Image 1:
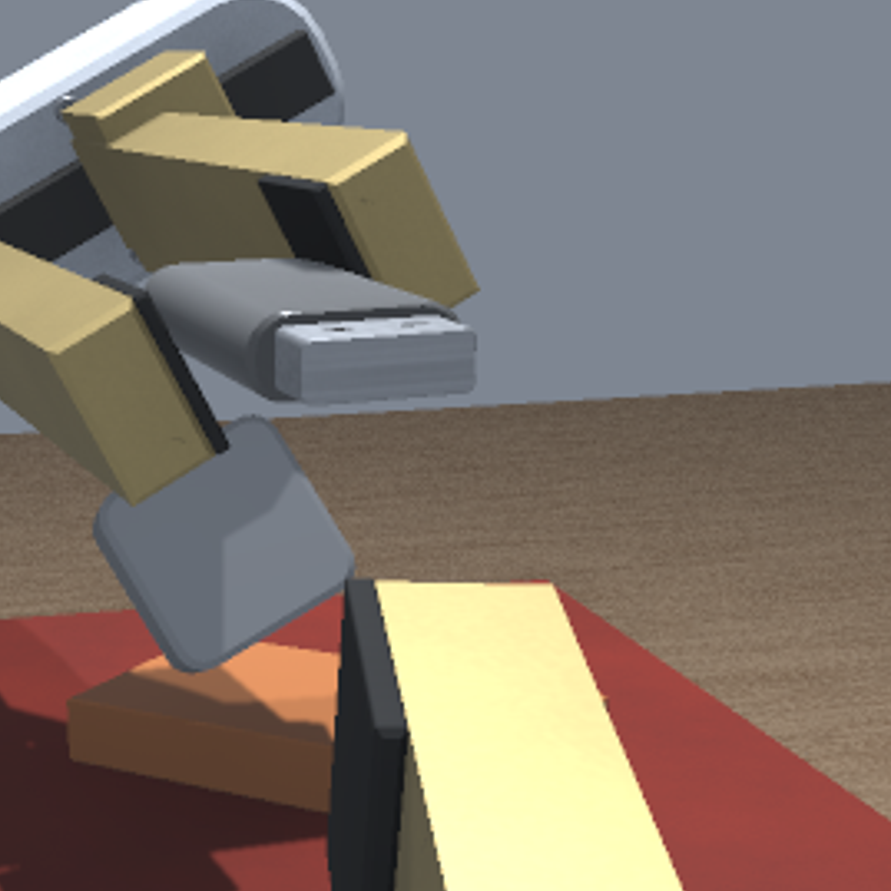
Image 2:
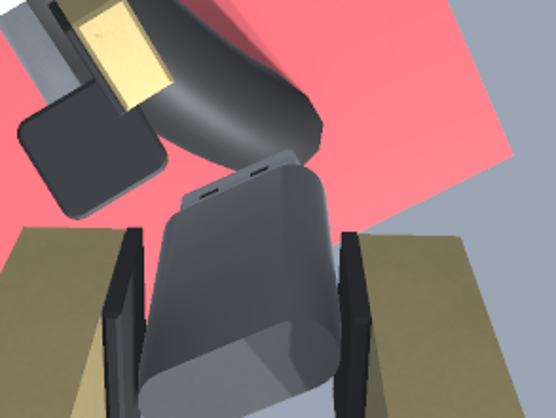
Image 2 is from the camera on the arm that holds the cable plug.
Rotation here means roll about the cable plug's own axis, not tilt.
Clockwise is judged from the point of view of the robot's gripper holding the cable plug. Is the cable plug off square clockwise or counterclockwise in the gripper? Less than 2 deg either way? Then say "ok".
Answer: counterclockwise
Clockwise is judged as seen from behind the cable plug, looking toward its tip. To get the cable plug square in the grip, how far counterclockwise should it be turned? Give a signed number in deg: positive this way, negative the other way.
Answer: -27
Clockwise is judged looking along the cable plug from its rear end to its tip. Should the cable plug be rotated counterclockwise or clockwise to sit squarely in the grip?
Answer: clockwise
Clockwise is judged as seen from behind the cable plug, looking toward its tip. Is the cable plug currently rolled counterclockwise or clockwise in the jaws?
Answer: counterclockwise
